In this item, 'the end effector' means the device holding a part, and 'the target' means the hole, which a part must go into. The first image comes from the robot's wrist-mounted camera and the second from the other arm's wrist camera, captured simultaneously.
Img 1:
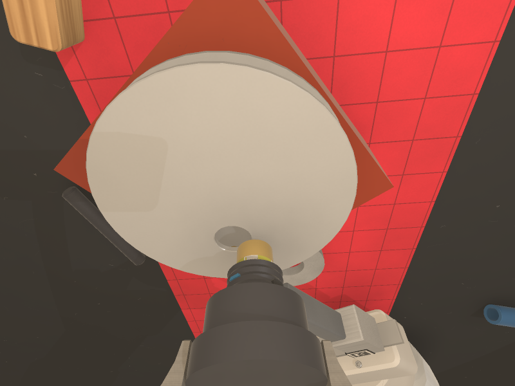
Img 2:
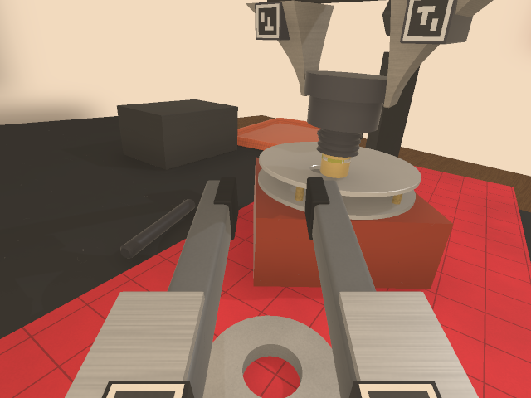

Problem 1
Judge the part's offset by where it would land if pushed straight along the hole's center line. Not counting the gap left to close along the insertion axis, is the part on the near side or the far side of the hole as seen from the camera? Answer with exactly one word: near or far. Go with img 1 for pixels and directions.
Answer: far

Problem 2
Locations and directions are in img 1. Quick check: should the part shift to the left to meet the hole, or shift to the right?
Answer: It should shift to the left.

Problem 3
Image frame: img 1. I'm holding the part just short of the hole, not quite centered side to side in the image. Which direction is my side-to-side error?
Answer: Rightward.

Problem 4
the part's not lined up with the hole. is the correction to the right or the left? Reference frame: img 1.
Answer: to the left
